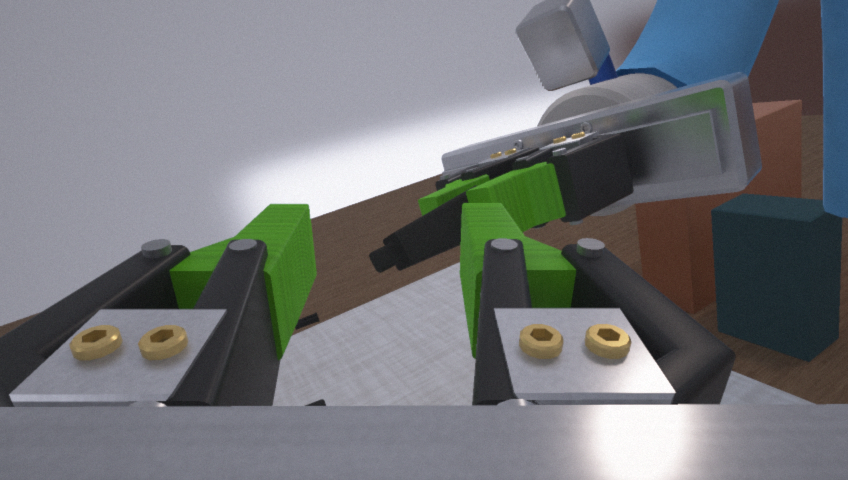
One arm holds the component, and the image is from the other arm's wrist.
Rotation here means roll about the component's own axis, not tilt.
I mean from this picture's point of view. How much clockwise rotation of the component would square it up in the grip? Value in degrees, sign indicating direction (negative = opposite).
17.1
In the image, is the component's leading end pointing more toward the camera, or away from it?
Toward
